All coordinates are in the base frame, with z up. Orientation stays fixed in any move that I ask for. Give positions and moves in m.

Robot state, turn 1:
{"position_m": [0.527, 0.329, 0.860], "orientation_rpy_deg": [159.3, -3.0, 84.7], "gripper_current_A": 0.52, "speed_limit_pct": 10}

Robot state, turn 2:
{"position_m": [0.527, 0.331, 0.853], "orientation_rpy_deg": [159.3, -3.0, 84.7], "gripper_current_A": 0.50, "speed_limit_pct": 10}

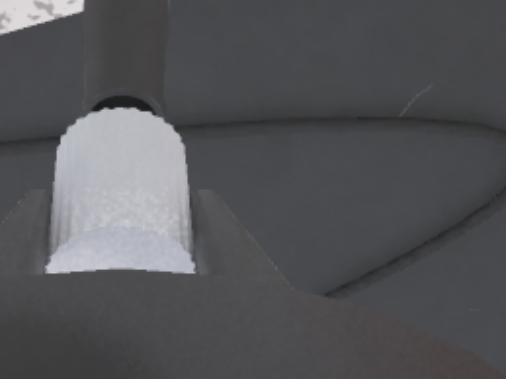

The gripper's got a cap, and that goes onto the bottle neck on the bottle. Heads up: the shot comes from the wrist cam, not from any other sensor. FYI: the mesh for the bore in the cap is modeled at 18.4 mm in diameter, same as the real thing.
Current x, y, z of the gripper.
[0.527, 0.331, 0.853]

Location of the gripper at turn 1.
[0.527, 0.329, 0.860]
